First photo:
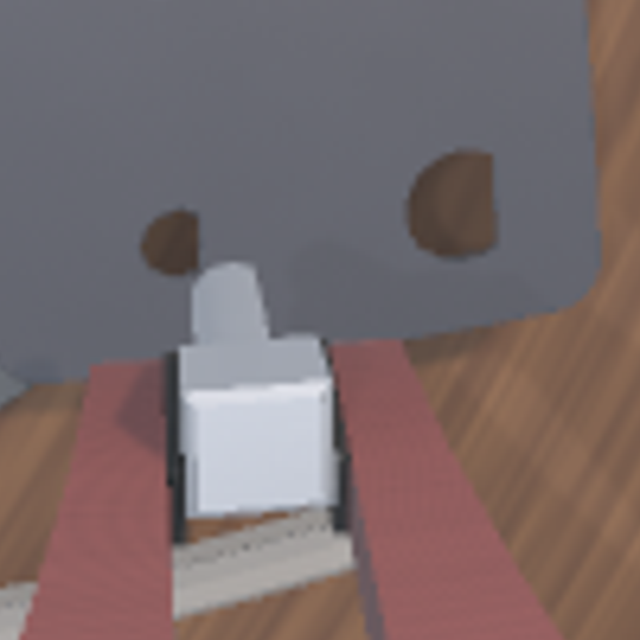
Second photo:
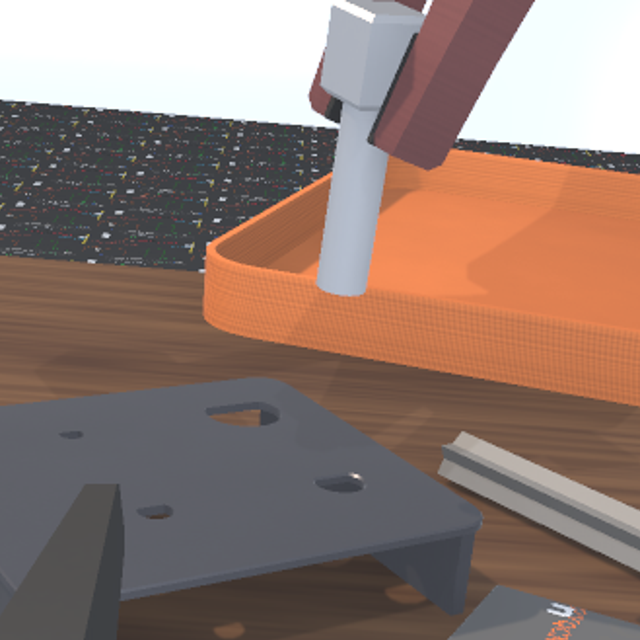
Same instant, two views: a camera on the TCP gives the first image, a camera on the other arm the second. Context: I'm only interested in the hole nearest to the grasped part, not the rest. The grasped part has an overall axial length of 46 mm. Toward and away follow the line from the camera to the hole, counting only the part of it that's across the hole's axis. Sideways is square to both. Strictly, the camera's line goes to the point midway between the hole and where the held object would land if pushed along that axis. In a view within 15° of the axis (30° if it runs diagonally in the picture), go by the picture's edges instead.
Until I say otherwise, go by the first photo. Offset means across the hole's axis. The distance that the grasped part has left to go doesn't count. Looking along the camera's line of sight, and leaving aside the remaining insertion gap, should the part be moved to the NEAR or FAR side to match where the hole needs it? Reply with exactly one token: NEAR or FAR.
FAR
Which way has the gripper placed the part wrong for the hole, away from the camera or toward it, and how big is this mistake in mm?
Toward the camera, 2.3 mm.
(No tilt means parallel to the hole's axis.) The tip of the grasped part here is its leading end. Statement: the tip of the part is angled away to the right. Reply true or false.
true
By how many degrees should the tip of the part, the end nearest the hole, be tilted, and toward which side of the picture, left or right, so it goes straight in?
6° to the left
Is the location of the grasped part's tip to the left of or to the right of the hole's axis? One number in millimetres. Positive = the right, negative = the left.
2.4
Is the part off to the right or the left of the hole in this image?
The right
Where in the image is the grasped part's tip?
[231, 300]
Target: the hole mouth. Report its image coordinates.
[178, 245]
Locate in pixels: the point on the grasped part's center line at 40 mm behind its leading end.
[255, 429]
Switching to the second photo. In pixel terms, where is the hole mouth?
[340, 481]
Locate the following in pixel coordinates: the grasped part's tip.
[341, 286]
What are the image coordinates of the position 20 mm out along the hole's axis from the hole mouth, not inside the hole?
[350, 379]
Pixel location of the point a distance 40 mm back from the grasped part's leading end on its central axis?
[378, 48]
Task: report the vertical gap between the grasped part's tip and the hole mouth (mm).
36.9 mm
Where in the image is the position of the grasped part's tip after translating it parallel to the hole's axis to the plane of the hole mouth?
[322, 481]
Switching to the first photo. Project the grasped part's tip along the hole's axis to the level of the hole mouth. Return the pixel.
[187, 223]
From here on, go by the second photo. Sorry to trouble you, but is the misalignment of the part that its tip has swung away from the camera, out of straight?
Yes
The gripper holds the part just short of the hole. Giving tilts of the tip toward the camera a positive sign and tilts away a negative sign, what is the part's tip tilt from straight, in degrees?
-5°
